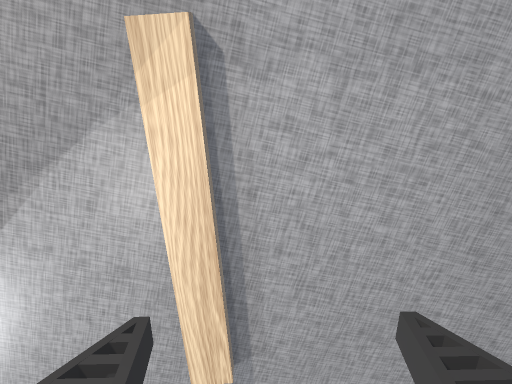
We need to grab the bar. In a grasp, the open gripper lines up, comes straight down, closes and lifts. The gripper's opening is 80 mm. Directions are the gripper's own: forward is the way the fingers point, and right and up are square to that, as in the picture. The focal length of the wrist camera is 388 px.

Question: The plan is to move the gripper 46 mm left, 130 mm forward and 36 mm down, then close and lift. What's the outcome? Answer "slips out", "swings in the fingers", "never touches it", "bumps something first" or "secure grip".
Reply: secure grip
